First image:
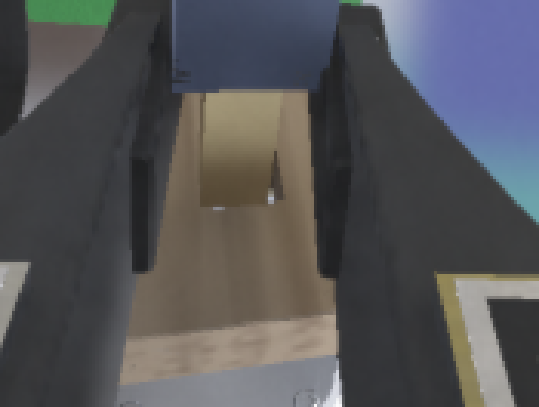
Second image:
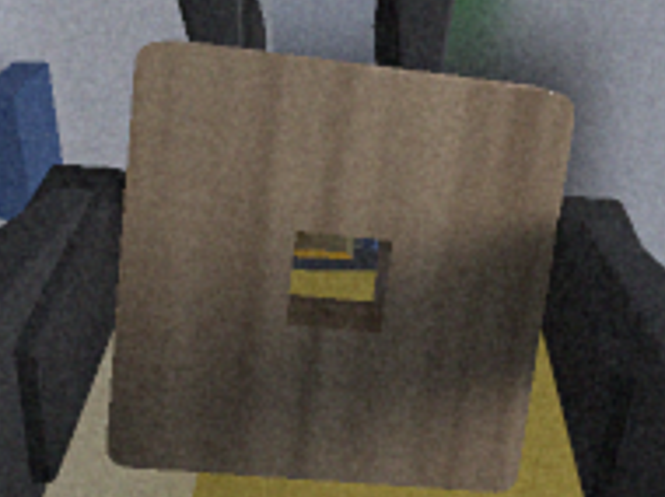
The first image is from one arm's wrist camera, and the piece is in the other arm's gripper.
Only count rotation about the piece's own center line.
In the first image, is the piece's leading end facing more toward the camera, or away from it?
Toward
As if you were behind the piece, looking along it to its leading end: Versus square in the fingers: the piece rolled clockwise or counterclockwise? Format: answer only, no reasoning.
Clockwise
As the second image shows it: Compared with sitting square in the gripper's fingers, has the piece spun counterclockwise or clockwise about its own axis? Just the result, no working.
Clockwise
